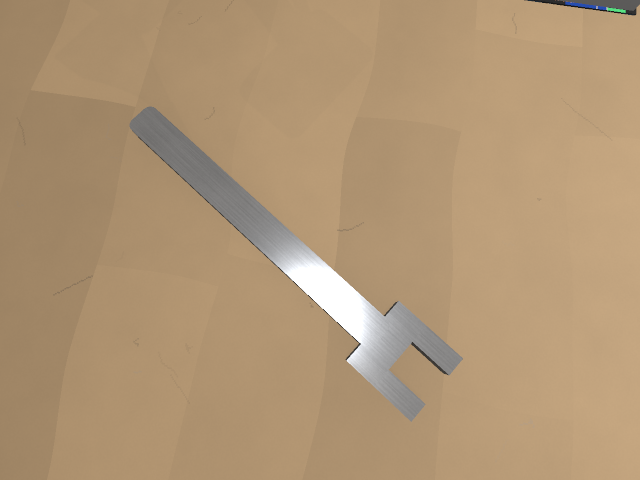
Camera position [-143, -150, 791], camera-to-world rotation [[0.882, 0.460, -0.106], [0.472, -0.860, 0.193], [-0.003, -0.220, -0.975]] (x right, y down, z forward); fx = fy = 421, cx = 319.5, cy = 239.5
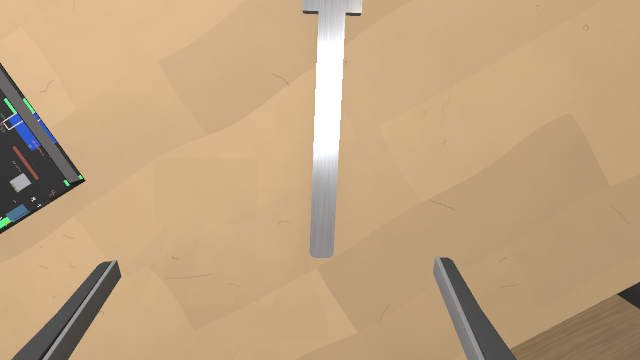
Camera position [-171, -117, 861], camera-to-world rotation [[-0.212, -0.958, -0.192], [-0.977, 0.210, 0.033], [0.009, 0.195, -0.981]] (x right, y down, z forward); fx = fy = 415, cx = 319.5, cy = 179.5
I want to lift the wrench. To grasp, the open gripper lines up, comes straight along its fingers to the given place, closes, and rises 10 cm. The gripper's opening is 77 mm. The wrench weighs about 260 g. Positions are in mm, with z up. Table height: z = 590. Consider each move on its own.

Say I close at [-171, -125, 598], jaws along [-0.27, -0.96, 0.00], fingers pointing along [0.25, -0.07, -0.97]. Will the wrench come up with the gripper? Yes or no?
Yes

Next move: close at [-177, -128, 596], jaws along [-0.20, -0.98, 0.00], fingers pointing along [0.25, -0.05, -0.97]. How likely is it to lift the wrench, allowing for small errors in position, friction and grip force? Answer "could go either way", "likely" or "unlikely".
likely
